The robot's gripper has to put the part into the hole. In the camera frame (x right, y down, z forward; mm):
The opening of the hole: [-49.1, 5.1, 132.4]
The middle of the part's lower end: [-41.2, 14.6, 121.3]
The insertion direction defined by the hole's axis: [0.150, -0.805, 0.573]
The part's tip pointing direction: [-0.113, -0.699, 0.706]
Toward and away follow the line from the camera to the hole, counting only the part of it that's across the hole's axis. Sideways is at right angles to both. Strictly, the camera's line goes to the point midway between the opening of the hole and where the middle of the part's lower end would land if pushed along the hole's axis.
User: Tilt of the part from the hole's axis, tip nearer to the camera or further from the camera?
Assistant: further
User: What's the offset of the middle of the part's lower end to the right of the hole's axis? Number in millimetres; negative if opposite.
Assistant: +7.4
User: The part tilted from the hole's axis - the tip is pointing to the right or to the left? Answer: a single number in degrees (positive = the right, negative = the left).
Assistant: -8.9
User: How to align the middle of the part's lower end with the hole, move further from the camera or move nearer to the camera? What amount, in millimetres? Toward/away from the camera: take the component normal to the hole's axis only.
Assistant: 7.6 mm further
